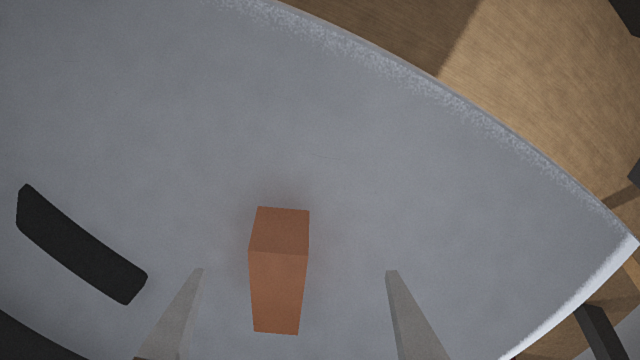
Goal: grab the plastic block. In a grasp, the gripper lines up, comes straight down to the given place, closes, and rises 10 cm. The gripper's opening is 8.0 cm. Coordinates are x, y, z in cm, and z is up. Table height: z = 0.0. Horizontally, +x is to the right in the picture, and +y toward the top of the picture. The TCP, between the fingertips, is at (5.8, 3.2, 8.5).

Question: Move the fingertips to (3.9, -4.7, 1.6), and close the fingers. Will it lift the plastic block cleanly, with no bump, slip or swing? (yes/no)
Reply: yes

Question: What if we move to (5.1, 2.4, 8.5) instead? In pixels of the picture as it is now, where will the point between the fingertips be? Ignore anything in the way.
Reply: (279, 286)

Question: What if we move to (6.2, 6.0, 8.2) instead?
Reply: (302, 224)

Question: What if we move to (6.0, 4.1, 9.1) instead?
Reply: (297, 273)

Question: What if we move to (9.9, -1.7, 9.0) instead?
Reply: (375, 336)

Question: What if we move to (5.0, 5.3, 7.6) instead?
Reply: (273, 227)

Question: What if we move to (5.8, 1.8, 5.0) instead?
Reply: (298, 242)

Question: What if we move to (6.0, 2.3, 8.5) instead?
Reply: (299, 287)

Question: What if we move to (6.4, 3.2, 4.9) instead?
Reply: (309, 221)
